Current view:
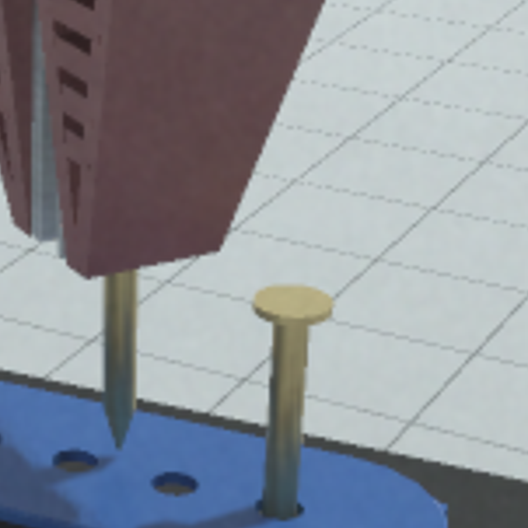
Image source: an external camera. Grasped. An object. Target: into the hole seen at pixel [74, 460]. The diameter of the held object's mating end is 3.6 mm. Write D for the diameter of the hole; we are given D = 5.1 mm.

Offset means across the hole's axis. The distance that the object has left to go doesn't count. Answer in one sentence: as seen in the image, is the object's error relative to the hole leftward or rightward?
Its error is rightward.
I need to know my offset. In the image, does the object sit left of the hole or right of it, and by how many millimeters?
Right of it, 4.8 mm
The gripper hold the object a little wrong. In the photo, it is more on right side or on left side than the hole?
Right side
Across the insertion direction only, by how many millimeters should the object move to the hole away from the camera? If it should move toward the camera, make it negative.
-1.3 mm
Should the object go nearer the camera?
Yes
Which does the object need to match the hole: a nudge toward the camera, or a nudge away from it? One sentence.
It needs a nudge toward the camera.
